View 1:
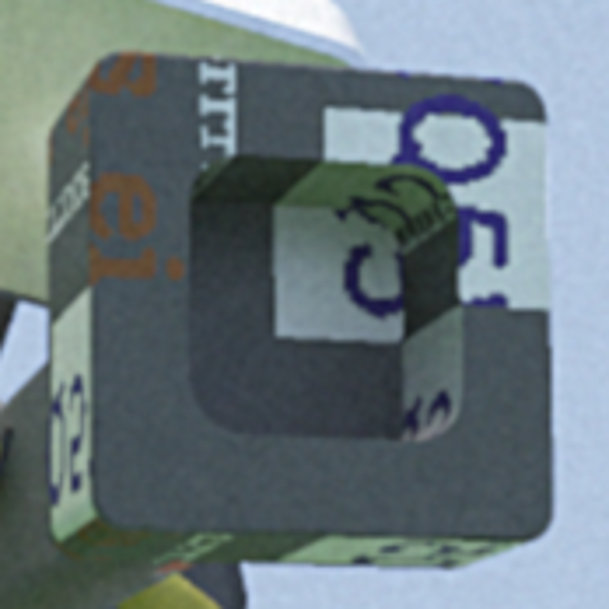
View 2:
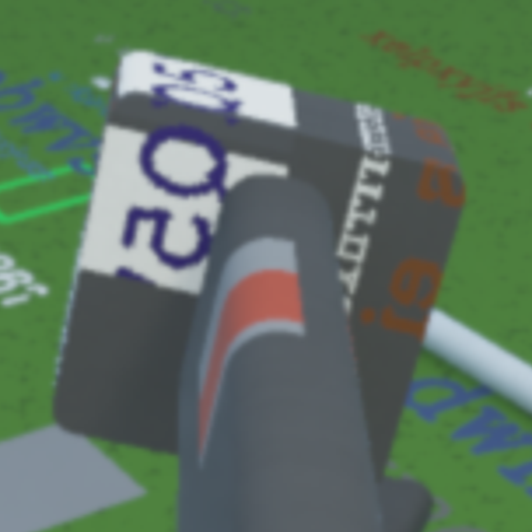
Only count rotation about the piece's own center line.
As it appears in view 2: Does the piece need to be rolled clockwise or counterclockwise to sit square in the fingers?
Counterclockwise
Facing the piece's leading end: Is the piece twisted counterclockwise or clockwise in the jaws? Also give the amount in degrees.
16 deg counterclockwise
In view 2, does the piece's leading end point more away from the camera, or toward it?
Away
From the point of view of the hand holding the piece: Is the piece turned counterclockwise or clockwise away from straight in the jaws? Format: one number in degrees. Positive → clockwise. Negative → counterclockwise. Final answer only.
+16
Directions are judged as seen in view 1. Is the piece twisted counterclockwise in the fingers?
Yes
